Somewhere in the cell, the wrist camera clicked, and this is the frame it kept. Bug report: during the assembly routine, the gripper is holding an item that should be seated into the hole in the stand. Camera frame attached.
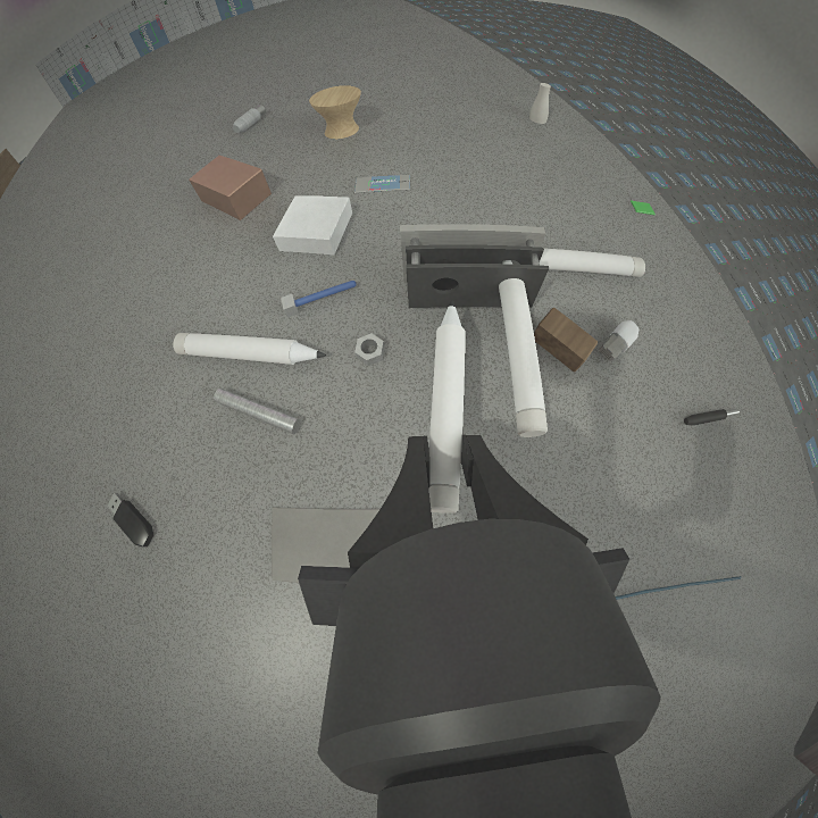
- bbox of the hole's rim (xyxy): [431, 277, 458, 293]
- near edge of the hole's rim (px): (444, 277)
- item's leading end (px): (451, 301)
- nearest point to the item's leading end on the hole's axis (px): (446, 302)
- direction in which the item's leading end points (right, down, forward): [0.09, -0.93, 0.35]
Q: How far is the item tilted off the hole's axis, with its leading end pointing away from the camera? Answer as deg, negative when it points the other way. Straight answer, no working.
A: 4
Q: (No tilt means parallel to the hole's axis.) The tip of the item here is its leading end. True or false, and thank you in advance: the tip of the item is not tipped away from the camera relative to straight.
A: False
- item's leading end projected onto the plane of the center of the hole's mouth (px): (450, 284)
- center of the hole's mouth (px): (445, 286)
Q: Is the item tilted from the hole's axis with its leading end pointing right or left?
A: right
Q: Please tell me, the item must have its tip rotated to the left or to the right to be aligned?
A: To the left.
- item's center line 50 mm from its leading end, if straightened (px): (458, 383)
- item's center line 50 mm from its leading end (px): (448, 381)
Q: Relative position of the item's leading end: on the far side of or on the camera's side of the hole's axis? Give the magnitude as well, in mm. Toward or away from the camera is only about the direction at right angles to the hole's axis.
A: camera's side, 1 mm
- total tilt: 7 degrees
